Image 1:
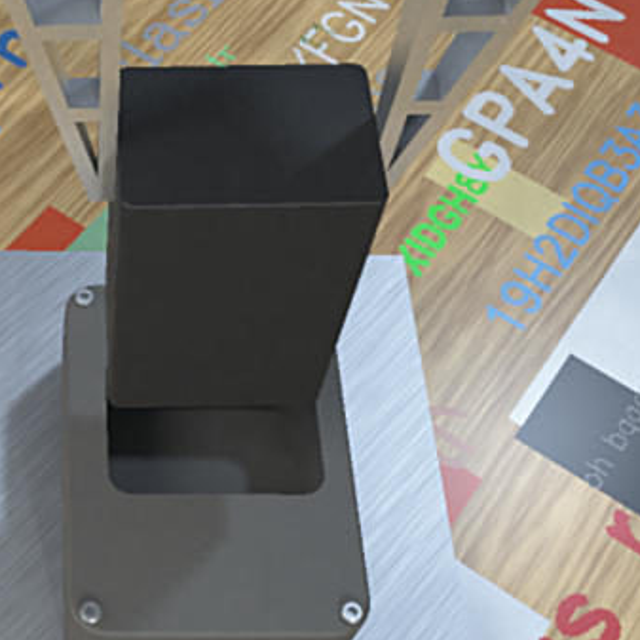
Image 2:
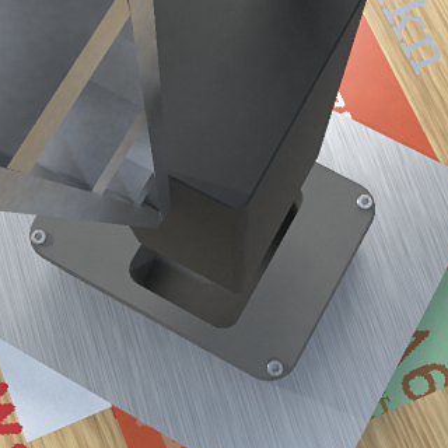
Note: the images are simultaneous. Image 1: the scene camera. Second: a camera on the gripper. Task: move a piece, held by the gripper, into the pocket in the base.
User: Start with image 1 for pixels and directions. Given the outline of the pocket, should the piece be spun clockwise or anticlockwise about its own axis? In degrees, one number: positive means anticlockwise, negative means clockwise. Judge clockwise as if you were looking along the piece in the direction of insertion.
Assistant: -0.6

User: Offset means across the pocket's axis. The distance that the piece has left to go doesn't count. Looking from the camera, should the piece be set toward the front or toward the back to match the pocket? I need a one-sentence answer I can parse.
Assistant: It should be set toward the front.

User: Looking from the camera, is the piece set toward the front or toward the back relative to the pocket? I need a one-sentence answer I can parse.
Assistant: It is set toward the back.

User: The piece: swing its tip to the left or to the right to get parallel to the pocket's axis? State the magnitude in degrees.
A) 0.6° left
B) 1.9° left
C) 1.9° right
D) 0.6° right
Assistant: B

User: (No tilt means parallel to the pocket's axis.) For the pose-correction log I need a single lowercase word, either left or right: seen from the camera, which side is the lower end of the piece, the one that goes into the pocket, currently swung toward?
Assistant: right
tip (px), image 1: (209, 343)
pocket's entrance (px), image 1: (212, 423)
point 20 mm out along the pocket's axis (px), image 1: (223, 383)
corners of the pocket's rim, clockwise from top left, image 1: (104, 354), (310, 356), (327, 494), (108, 493)
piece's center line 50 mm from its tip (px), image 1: (233, 211)
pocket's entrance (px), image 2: (216, 233)
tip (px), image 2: (229, 194)
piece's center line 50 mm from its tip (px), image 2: (224, 110)
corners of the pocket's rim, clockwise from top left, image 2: (203, 136), (309, 191), (229, 335), (122, 275)
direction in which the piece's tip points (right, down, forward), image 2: [0.03, 0.20, 0.98]
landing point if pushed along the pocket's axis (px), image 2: (232, 224)
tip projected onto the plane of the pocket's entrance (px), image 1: (192, 412)

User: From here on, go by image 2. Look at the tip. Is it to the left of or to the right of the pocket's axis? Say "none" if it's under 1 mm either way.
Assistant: right
